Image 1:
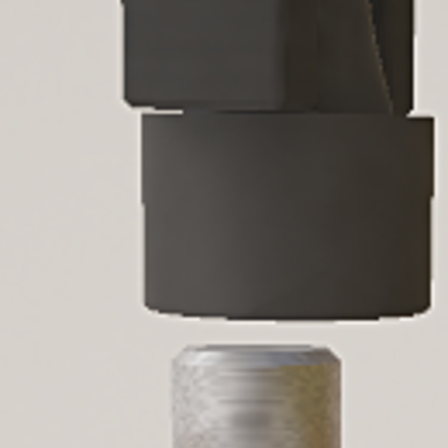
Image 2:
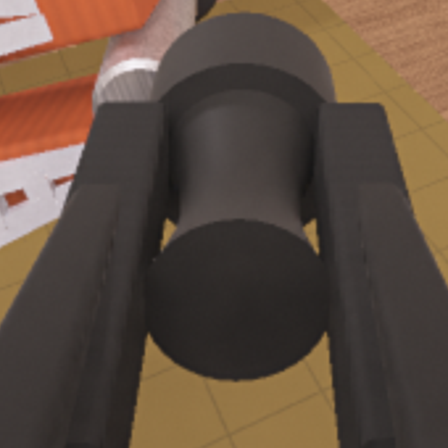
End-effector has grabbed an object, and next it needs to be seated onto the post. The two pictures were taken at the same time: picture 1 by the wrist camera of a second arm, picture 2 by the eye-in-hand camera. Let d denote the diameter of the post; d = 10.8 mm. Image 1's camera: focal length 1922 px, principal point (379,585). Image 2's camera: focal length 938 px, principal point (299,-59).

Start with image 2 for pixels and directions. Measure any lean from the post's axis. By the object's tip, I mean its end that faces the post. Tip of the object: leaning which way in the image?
Right
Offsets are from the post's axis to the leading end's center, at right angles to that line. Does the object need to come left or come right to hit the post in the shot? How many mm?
Left, 11.1 mm
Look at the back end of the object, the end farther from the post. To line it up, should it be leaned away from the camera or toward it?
Toward it
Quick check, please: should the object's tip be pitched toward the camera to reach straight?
No
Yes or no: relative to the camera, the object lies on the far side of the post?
No
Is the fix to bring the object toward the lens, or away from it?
Away from the lens, 2.8 mm.
